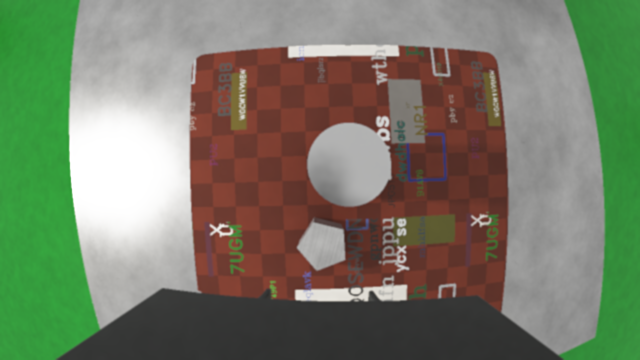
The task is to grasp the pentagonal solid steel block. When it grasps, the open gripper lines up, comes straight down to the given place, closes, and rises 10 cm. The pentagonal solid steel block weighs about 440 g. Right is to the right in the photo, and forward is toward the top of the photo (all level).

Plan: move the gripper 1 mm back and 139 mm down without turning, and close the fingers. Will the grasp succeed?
Yes.

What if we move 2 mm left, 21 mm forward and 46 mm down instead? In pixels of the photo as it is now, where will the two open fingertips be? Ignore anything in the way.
(277, 242) and (355, 244)

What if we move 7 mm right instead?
(285, 297) and (381, 298)

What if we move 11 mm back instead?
(272, 314) and (367, 316)

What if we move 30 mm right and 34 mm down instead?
(327, 278) and (407, 278)

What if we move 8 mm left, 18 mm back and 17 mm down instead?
(264, 313) and (350, 316)

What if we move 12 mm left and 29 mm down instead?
(260, 279) and (342, 282)

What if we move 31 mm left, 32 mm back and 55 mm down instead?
(241, 309) and (312, 313)

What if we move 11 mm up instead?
(268, 303) and (370, 306)
